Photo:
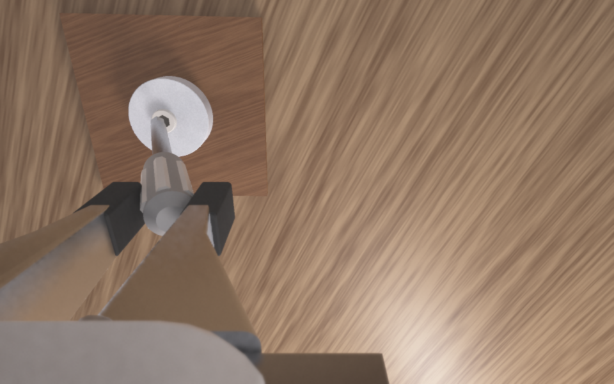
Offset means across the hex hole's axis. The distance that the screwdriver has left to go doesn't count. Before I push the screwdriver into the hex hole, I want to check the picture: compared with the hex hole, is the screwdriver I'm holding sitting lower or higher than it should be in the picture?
higher

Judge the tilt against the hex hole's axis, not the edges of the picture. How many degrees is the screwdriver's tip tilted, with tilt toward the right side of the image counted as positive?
-21.9°
